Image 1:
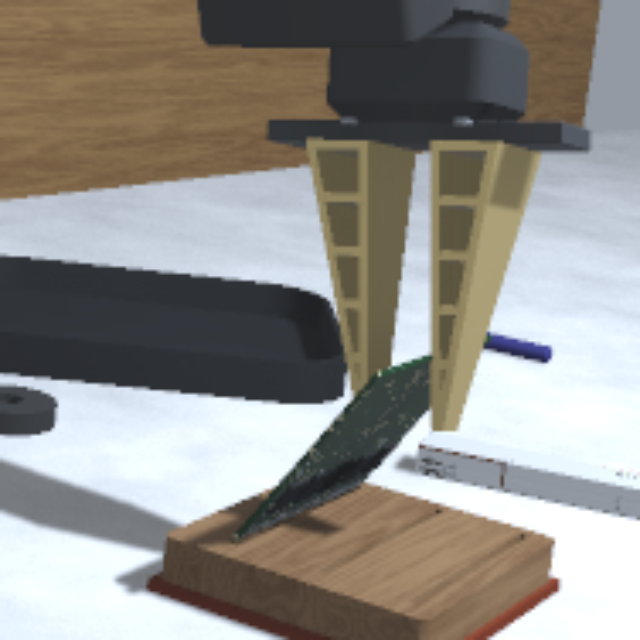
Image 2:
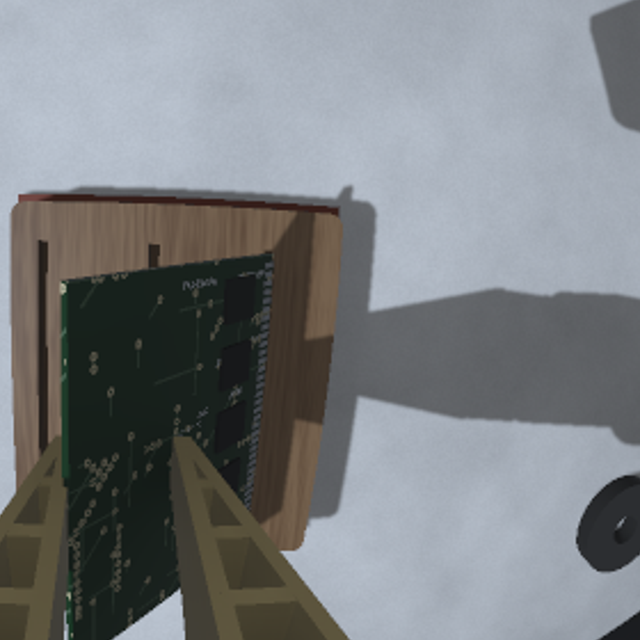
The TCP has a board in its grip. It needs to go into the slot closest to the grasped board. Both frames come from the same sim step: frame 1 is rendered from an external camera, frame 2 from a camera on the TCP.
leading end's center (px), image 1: (299, 509)
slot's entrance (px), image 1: (299, 513)
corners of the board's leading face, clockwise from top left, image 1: (235, 534), (353, 483), (357, 487), (239, 539)
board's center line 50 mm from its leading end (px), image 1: (407, 388)
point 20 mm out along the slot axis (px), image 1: (308, 445)
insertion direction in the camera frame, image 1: [-0.11, 0.98, 0.16]
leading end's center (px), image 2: (259, 405)
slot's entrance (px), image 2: (257, 403)
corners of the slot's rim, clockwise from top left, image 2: (264, 252), (274, 253), (247, 531), (237, 530)
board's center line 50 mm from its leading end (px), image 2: (121, 479)
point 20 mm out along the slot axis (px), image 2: (265, 435)
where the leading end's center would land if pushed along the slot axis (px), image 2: (258, 404)
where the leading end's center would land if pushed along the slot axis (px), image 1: (299, 513)
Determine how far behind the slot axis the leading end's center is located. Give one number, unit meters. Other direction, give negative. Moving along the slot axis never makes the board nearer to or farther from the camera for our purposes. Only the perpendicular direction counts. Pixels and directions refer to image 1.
0.0004
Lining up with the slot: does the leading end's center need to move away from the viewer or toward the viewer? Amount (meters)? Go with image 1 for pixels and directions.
toward, 0.0004 m
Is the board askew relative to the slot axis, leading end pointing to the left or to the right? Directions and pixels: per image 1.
left
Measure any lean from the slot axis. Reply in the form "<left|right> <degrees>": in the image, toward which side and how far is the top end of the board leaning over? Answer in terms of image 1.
right 30
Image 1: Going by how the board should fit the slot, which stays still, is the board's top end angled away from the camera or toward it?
The top end is angled 16 degrees toward the camera.
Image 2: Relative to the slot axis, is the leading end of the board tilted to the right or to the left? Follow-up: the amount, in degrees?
right, 32°
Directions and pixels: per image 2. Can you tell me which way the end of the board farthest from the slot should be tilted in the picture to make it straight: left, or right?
Right
